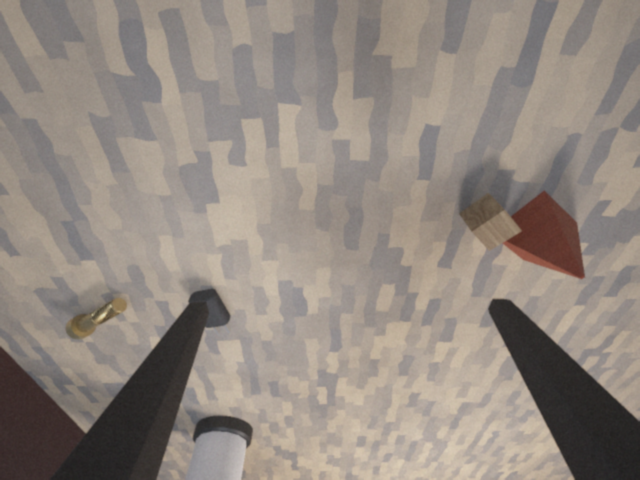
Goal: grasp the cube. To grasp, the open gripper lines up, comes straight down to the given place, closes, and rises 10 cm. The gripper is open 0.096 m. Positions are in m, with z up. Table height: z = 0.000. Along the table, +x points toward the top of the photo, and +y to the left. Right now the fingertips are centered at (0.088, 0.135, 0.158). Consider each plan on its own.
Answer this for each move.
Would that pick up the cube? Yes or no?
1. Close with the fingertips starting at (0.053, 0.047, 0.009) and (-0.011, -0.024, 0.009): Yes
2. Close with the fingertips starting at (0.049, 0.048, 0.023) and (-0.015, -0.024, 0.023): Yes
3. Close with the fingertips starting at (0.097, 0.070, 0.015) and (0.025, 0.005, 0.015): No
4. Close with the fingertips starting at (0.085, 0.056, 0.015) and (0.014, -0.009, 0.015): Yes
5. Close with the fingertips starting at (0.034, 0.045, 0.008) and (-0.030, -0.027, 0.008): No
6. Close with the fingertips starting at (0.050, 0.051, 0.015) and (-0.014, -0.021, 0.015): Yes
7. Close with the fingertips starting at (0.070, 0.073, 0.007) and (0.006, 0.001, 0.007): No
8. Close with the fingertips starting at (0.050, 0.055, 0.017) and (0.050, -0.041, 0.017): No
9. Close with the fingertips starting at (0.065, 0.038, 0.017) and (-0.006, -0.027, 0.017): Yes
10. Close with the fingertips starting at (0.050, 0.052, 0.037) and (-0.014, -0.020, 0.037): No
